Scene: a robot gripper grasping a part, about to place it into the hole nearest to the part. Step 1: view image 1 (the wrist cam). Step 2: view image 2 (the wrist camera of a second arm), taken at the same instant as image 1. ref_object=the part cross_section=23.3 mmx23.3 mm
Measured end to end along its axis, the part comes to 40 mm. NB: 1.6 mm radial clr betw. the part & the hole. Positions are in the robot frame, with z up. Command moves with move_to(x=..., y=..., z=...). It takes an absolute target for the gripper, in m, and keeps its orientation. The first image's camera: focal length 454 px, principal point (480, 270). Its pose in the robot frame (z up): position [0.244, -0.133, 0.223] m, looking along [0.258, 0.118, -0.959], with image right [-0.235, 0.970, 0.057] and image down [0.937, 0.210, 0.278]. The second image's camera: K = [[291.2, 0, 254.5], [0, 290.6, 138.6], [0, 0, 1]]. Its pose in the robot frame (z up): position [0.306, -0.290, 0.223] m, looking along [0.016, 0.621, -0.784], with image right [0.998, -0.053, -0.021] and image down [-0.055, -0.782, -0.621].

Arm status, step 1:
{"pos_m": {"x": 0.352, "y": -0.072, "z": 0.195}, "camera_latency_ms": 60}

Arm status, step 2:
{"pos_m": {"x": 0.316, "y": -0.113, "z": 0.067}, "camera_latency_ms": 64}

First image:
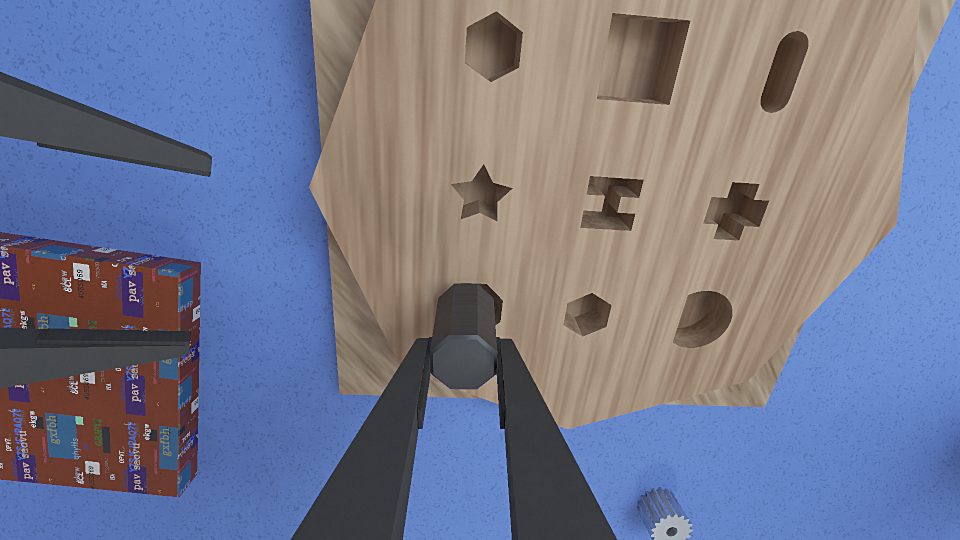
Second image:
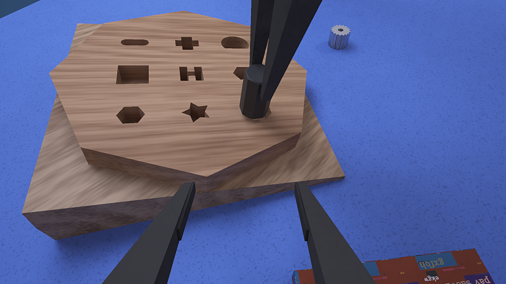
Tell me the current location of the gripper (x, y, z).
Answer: {"x": 0.316, "y": -0.113, "z": 0.067}

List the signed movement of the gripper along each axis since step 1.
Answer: {"x": -0.036, "y": -0.041, "z": -0.128}

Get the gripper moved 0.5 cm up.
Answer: move_to(x=0.316, y=-0.113, z=0.072)
